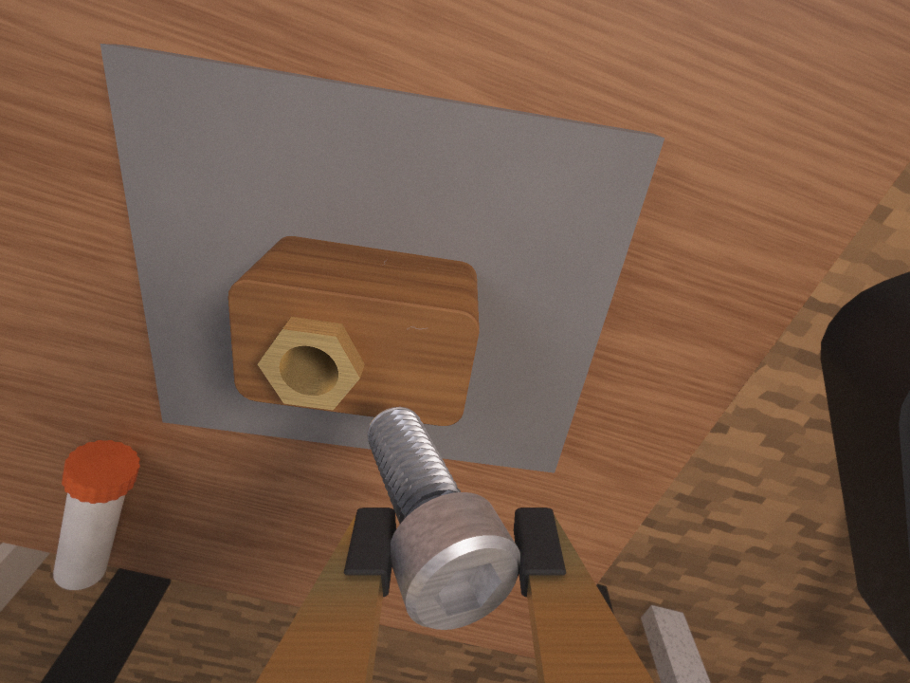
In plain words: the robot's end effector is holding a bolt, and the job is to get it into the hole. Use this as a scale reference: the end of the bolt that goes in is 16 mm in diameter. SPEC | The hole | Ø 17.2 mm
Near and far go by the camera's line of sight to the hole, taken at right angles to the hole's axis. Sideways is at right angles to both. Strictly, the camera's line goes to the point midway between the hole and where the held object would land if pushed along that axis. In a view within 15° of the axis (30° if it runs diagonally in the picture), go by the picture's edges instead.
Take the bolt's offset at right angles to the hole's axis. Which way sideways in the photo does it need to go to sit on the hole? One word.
left
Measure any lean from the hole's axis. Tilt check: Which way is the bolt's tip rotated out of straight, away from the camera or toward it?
The tip is rotated 9.8° away from the camera.
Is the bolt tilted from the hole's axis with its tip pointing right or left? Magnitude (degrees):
Left, 20.8°
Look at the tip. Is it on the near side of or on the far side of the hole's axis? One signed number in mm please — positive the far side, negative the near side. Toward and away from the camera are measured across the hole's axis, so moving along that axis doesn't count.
2.3
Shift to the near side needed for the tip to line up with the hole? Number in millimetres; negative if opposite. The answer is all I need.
2.3
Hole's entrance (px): (308, 371)
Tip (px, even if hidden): (393, 428)
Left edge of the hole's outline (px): (279, 362)
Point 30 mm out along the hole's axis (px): (274, 438)
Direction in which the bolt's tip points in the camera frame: [-0.37, -0.43, 0.82]
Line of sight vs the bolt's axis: 39.0°
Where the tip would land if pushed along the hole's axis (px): (398, 406)
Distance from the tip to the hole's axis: 28.2 mm
